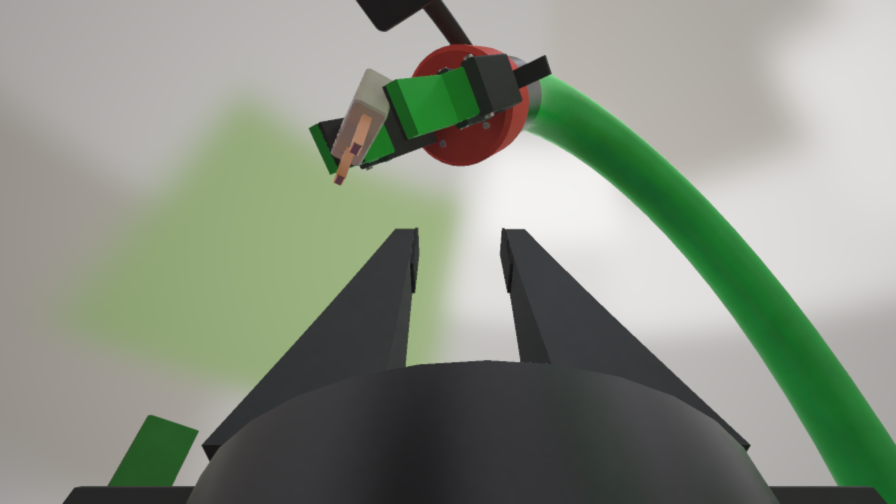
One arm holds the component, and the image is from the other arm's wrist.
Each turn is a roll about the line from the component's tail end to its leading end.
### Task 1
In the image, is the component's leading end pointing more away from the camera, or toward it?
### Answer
Toward
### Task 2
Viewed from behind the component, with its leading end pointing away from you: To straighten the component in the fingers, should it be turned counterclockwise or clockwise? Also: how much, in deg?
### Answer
Counterclockwise, 27°
